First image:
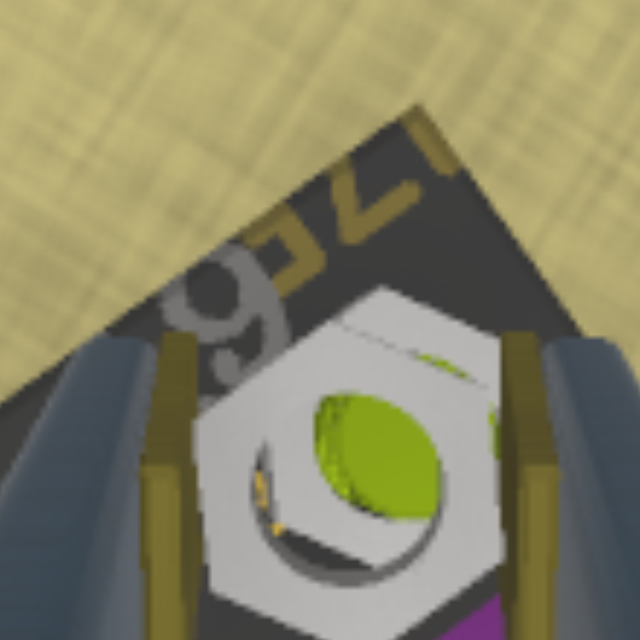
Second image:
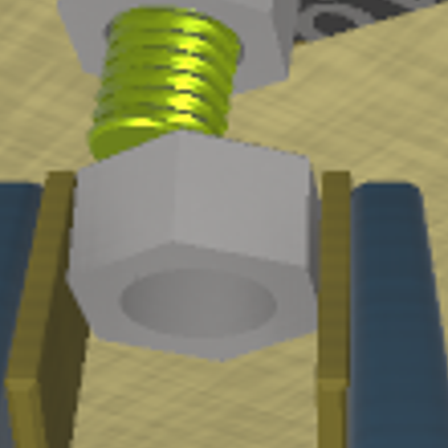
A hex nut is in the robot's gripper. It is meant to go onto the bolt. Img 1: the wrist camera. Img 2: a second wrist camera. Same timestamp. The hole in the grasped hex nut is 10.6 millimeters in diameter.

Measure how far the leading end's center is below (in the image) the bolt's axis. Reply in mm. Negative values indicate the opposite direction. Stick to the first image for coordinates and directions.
2.2
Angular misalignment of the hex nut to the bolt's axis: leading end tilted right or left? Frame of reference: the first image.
right
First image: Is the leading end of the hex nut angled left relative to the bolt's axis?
no
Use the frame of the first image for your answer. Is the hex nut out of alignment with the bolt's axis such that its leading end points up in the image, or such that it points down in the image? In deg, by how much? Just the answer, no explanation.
up, 2 deg
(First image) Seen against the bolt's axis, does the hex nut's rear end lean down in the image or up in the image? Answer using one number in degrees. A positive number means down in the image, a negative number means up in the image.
2
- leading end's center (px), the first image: (348, 479)
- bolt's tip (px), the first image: (417, 438)
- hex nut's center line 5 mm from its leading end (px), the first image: (348, 486)
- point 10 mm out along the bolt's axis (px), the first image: (440, 442)
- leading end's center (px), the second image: (204, 193)
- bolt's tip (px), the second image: (153, 156)
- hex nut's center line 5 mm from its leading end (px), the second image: (201, 257)
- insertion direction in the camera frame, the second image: [0.10, -0.82, 0.56]
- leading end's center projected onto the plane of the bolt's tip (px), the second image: (212, 147)
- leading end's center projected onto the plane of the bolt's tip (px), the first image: (342, 477)
